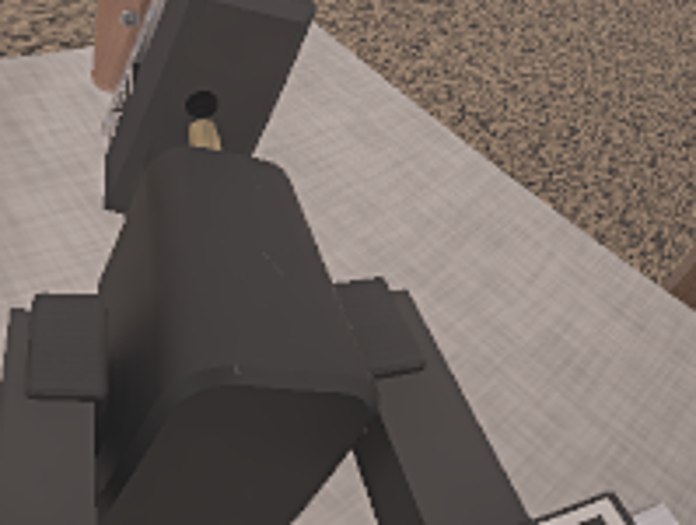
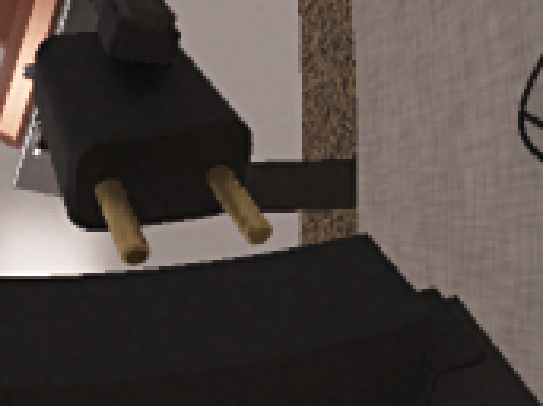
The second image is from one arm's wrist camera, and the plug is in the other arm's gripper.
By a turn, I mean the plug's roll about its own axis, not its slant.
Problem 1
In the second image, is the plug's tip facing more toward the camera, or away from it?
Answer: Toward
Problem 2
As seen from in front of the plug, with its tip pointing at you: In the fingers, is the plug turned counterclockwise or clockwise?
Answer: Counterclockwise
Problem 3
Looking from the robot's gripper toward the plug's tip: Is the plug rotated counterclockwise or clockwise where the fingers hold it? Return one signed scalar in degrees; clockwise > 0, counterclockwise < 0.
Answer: +15
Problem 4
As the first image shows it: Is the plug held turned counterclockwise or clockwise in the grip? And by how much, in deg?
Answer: Clockwise, 15°
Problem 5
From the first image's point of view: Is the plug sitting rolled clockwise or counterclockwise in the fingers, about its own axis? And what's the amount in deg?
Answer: Clockwise, 15°
